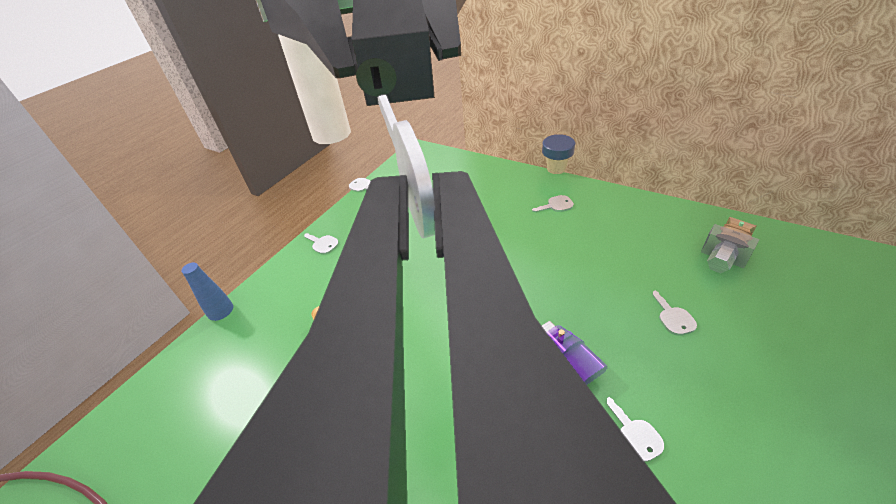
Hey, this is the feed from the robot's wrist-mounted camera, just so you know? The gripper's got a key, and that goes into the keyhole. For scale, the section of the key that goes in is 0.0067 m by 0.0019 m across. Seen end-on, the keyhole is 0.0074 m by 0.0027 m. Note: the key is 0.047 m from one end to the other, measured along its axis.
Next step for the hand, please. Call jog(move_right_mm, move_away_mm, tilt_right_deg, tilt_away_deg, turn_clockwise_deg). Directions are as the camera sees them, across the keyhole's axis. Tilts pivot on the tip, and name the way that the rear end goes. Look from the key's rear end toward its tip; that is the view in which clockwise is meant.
jog(-1.2, 3.1, -11, -4, -2)
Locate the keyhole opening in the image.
(376, 77)
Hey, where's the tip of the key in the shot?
(381, 99)
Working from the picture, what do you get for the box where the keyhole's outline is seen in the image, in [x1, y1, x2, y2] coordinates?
[369, 66, 382, 89]
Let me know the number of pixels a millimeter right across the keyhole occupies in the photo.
3.2
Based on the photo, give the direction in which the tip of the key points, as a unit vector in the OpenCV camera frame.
[-0.31, -0.76, 0.56]
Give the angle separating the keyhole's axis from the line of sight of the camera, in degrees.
27
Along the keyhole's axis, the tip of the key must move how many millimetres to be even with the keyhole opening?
18.7 mm
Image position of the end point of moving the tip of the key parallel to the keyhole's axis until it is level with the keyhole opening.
(379, 68)
